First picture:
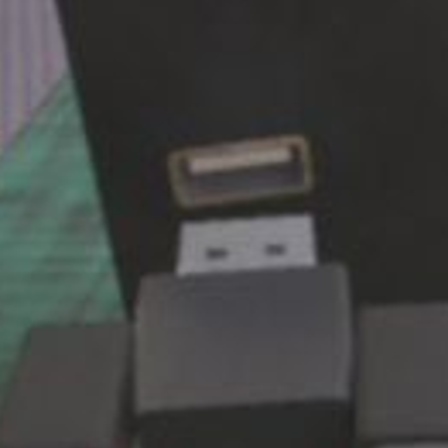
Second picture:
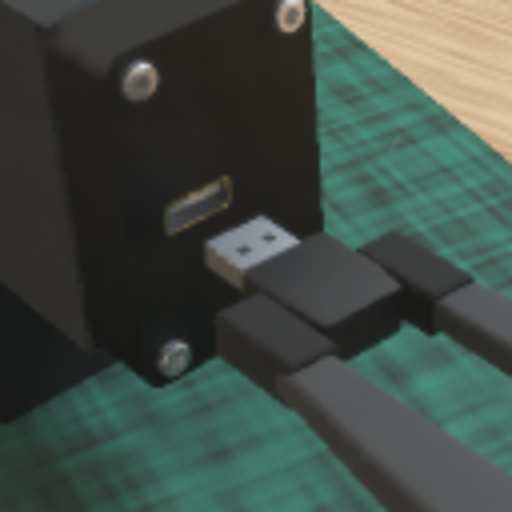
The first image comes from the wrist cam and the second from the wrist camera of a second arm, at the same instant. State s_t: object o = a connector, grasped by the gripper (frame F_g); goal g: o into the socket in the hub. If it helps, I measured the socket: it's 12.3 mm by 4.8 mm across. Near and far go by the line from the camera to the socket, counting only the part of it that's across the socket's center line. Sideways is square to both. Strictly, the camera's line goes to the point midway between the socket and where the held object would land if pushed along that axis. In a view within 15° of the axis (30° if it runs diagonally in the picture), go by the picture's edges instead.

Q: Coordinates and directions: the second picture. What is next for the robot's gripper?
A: Swing the connector's back end 2.3° closer to the camera, pivoting on its tip. Twist it 4.4° counterclockwise, as seen from its back end. Shift the connector 1.4 mm up in the image and 2.5 mm closer to the camera. Then slide it straight in.
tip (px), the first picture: [248, 239]
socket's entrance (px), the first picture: [240, 171]
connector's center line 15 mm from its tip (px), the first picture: [246, 332]
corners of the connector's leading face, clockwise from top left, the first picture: [181, 223], [310, 214], [313, 255], [186, 264]
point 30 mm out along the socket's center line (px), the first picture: [227, 344]
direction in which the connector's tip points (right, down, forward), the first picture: [-0.03, -0.48, 0.88]
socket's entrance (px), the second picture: [197, 205]
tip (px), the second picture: [233, 240]
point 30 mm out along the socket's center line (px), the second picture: [318, 286]
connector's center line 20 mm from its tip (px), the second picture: [317, 297]
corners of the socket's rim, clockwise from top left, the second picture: [166, 209], [226, 178], [228, 202], [169, 233]
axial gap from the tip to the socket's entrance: 8.4 mm
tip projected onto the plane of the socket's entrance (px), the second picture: [201, 218]
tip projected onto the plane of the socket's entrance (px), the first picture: [250, 196]
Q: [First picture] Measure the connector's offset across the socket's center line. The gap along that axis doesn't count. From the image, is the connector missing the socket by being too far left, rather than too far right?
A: No
